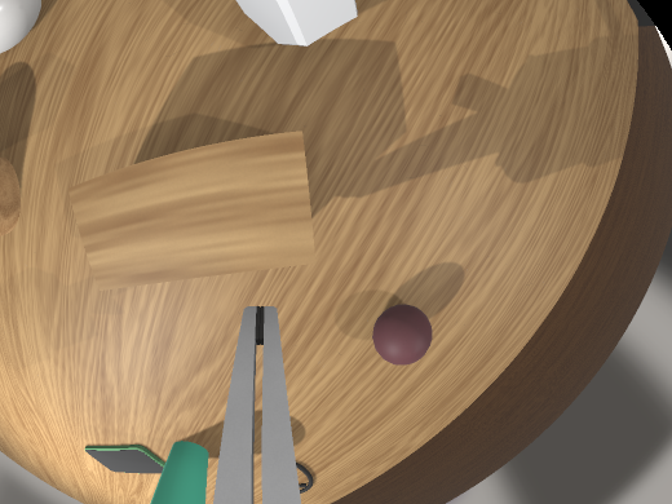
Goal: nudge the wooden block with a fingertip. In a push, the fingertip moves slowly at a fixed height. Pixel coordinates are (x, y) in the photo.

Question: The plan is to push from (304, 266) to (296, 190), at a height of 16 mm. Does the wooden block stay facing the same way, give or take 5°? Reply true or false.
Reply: false
